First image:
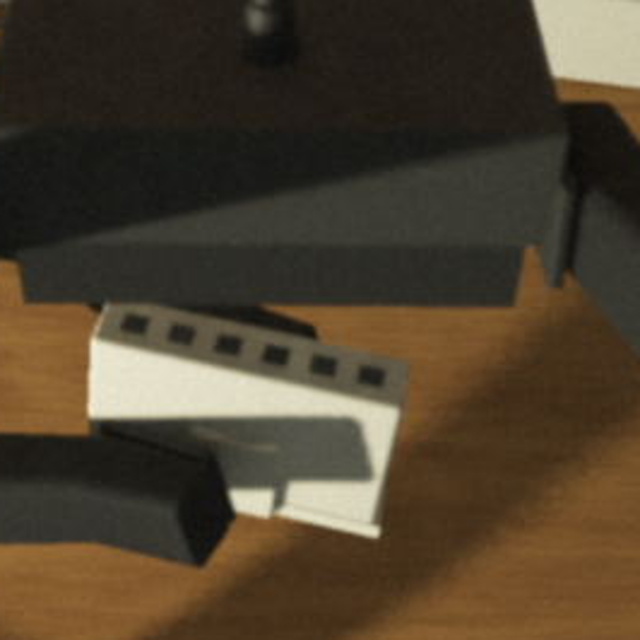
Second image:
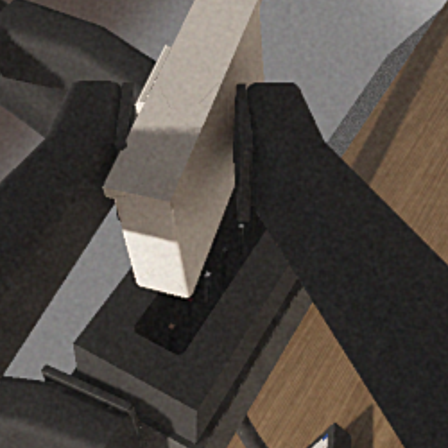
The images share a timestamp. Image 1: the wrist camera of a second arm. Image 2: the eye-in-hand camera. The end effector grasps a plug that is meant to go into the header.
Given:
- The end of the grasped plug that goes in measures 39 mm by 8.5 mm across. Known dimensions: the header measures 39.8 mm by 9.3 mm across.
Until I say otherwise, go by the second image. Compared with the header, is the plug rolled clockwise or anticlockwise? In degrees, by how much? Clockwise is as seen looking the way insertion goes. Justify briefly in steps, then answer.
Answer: Across its leading end, its midline runs from (180, 182) to (231, 193)
Matched to the header, that would run from (182, 178) to (229, 197)
So it's rolled about 11° anticlockwise
Final answer: 11 degrees anticlockwise
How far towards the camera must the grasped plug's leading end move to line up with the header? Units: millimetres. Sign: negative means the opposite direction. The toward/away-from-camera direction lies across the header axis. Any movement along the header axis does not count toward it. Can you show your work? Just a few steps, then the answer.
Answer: The second image: leading end at (205, 187), header at (216, 256)
The first image: leading end at (252, 349), header at (269, 232)
Let g be the gap along the axis, d the offset away from the second image's camera, and s the offset to the right in the second image
s ≈ -2.3 mm
In the second image it looks 10.4 mm out along the axis: 0.6 g + 0.8 d + 0.01 s = 10.4
In the first image it looks -2.0 mm across the axis (right is positive): 0.89 d + 0.46 s = -2.0
Solving: g = 18.8 mm, d = -1.1 mm
Final answer: -1.1
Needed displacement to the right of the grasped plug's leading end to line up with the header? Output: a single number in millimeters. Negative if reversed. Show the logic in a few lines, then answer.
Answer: Leading end at (205, 187), header at (216, 256)
Gap along the axis ≈ 18.9 mm
Pushed straight in, it lands at (203, 260)
Its miss has a component of 13.3 px to the left
Scale that way ≈ 5.9 px/mm
Offset = 13.3 / 5.9 = 2.3 mm
Final answer: +2.3
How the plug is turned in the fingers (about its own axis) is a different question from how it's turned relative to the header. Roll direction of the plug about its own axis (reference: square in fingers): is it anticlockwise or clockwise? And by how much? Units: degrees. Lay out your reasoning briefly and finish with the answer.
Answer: Across its leading end, its midline runs from (180, 182) to (231, 193)
Square in the fingers, that would run from (178, 189) to (233, 186)
So it's rolled about 19° clockwise
Final answer: 19 degrees clockwise
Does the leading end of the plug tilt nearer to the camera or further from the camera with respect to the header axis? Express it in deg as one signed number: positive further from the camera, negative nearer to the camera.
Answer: +3
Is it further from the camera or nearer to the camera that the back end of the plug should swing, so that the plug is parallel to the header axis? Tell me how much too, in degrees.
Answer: 3 degrees further
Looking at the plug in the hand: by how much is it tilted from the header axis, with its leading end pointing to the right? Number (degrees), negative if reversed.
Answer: +6
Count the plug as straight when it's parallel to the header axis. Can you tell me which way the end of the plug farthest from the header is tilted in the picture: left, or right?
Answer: Left
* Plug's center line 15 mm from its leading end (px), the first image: (240, 430)
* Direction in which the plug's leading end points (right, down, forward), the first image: [0.11, -0.79, -0.60]
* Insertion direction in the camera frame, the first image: [0.00, -0.75, -0.66]
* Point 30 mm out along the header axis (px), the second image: (223, 134)
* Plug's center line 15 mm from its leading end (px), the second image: (196, 124)
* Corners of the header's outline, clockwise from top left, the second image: (247, 170), (292, 190), (181, 357), (130, 330)
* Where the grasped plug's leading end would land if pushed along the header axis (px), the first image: (251, 241)
